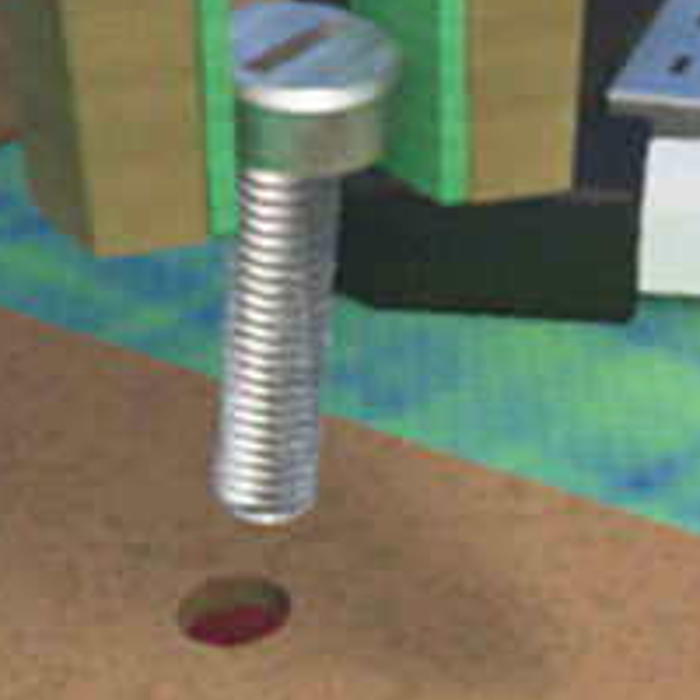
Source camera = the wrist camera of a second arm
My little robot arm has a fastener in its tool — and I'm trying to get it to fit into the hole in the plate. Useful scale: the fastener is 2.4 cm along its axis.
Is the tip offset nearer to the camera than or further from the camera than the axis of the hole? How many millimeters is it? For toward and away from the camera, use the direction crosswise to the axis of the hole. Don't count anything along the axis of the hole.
1 mm nearer
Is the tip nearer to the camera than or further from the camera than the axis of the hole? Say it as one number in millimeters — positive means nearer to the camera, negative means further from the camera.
1
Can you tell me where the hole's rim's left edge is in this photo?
(175,618)
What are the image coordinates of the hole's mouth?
(233,610)
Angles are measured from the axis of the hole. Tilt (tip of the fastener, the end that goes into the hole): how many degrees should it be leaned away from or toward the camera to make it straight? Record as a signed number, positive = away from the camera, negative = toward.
-2.1°
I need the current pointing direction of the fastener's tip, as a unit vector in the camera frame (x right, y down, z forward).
[-0.07, 0.79, 0.61]
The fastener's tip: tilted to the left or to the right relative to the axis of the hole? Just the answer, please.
left
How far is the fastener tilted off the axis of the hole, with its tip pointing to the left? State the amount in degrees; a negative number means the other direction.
8.8
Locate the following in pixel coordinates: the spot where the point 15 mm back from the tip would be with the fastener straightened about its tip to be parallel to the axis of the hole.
(232,225)
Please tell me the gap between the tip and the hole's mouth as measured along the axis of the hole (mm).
7
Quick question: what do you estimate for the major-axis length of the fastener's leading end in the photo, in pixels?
99
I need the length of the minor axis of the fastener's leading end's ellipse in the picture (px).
58
